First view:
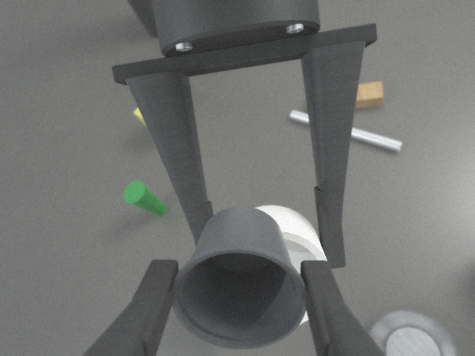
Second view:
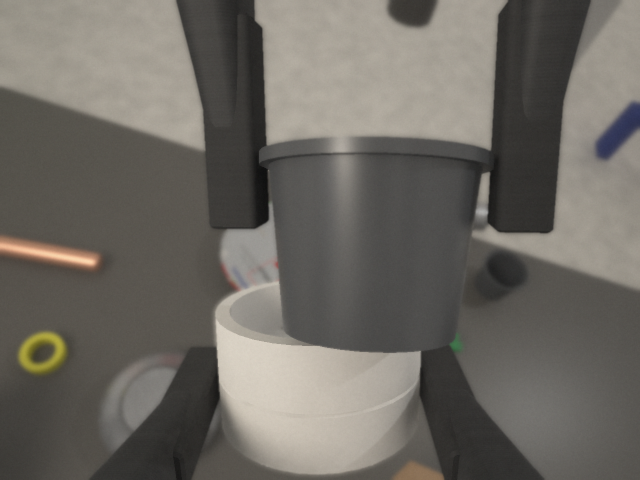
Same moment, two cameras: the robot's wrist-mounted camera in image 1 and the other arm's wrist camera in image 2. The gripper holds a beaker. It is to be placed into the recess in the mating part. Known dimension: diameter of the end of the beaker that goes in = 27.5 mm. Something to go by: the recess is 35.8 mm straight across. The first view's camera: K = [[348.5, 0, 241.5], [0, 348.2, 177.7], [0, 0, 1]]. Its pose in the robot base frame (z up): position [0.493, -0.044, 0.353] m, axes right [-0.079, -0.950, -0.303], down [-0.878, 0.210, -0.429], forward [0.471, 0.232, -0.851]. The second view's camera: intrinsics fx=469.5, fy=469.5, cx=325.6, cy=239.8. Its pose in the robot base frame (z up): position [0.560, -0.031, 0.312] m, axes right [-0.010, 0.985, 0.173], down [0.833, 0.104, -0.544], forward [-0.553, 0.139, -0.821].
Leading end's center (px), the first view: x=242, y=240
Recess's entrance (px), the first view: x=274, y=282
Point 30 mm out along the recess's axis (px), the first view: x=281, y=346
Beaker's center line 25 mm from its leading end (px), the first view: x=239, y=296
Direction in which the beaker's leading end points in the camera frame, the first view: [0.03, -0.45, 0.89]
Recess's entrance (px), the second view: x=318, y=304
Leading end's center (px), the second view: x=368, y=329
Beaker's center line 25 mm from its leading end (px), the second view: x=373, y=174
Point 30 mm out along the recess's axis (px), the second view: x=316, y=155
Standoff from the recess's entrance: 2.3 mm
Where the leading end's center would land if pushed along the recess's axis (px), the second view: x=368, y=342
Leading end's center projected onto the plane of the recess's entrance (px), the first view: x=242, y=237
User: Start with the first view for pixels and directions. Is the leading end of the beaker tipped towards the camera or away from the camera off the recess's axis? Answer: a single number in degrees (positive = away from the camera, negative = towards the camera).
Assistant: -9
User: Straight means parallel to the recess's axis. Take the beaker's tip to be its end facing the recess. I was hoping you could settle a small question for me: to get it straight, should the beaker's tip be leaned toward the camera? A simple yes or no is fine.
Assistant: No
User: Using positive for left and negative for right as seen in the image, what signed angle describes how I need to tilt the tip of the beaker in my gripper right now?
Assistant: 2°
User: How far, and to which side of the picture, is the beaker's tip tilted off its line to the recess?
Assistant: 2° to the right
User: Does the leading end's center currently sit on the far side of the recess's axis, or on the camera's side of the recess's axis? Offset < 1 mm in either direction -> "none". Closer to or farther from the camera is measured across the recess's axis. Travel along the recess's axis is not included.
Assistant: Camera's side
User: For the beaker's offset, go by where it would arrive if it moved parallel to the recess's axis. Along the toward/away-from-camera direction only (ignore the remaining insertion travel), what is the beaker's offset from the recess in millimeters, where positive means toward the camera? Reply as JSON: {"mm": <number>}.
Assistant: {"mm": 18.7}
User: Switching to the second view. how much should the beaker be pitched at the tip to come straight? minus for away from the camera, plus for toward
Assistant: -9°
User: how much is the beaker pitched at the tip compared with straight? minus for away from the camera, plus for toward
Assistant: +9°
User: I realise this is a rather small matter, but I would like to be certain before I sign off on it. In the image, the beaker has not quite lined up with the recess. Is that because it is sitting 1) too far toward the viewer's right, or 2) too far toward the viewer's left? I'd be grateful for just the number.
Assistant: 1
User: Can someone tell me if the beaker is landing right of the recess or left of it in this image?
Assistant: It's landing right of it.
